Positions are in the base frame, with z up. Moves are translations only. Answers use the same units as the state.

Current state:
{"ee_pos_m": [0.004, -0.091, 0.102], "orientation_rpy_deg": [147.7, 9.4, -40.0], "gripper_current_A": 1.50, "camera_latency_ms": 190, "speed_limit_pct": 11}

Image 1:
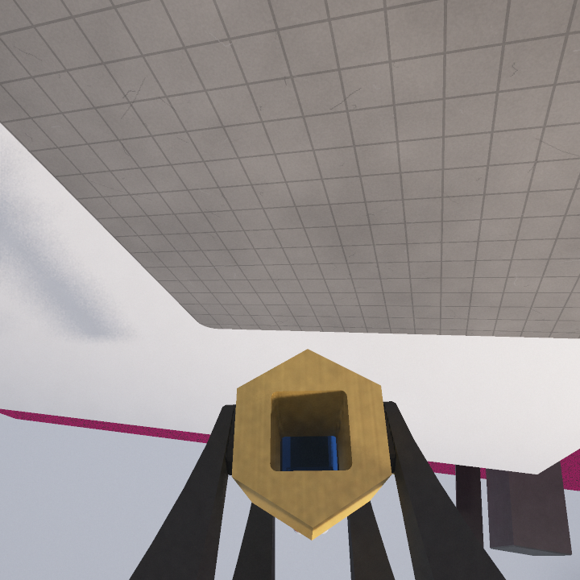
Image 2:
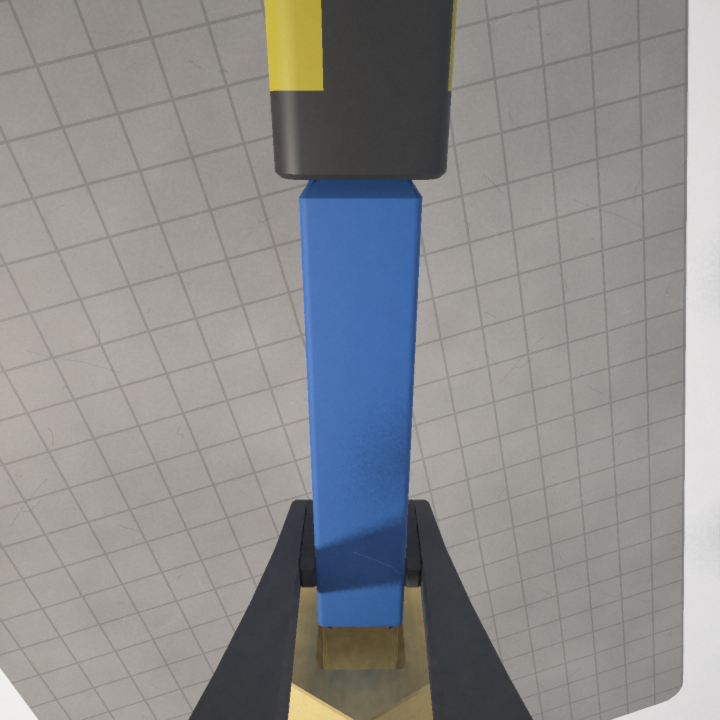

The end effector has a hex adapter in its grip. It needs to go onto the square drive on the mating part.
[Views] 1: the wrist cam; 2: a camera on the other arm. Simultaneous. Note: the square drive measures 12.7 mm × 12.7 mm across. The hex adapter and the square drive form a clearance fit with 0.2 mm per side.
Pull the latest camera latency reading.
190 ms
